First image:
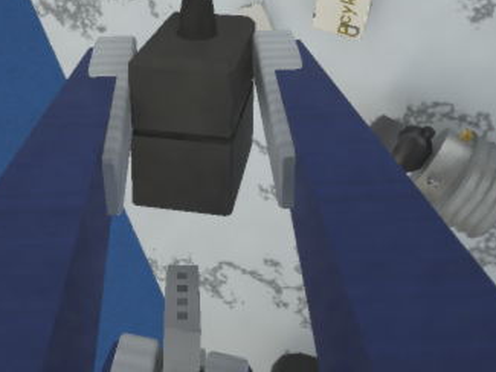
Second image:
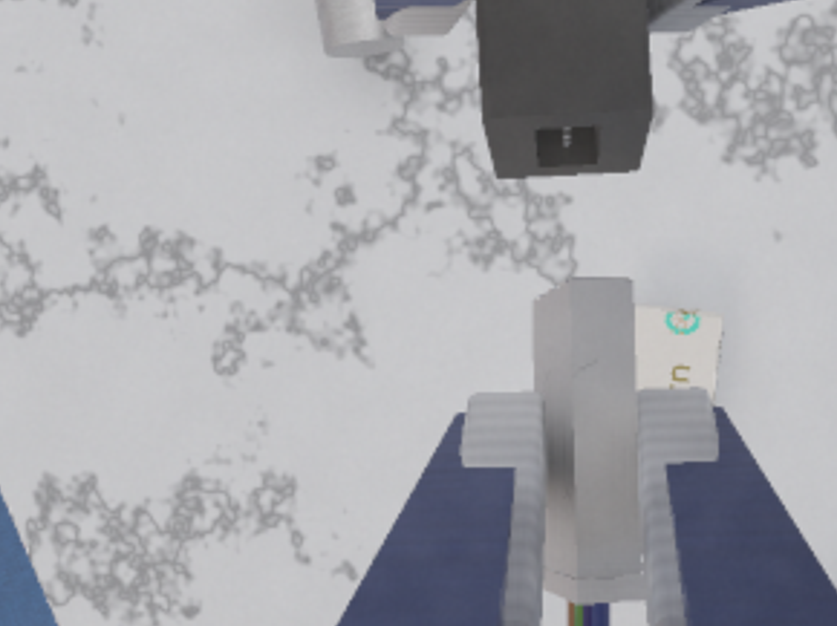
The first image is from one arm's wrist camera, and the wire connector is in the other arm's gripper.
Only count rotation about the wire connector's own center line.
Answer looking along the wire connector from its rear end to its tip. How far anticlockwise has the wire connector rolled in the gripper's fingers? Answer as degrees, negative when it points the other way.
-14.8
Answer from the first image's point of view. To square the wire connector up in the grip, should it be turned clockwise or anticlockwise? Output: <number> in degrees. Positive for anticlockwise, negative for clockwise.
-14.8
